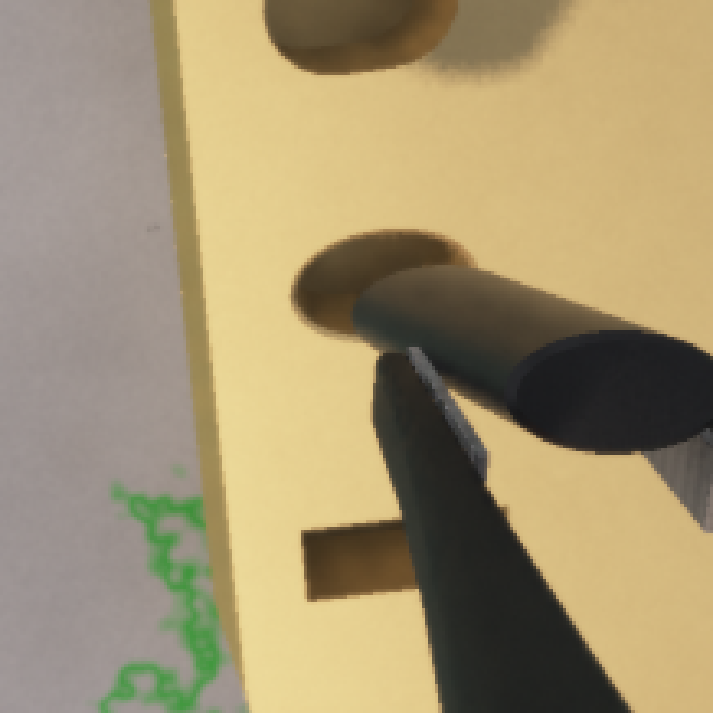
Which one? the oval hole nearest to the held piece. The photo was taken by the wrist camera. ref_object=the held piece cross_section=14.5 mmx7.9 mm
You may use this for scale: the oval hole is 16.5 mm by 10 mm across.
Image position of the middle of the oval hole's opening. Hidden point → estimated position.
(384, 286)

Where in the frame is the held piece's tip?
(440, 314)

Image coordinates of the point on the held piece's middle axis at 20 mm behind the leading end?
(533, 355)

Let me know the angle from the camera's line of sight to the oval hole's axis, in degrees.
20

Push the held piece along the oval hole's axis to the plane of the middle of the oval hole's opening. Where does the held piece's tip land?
(354, 210)

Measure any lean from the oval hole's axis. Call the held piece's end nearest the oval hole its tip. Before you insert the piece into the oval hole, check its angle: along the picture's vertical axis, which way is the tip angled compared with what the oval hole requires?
Down

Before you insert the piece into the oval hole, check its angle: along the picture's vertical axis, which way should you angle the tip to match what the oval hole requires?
Up

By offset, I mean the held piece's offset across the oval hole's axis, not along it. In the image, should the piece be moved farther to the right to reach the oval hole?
Yes

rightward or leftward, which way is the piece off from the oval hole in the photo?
leftward

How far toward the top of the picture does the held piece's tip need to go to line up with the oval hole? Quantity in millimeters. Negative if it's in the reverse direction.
-7.3

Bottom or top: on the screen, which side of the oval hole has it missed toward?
top

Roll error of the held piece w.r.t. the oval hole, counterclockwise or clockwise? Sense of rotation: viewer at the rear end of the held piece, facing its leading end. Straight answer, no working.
Clockwise

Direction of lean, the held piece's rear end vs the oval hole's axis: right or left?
Right

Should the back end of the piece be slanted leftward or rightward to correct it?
It should be slanted leftward.
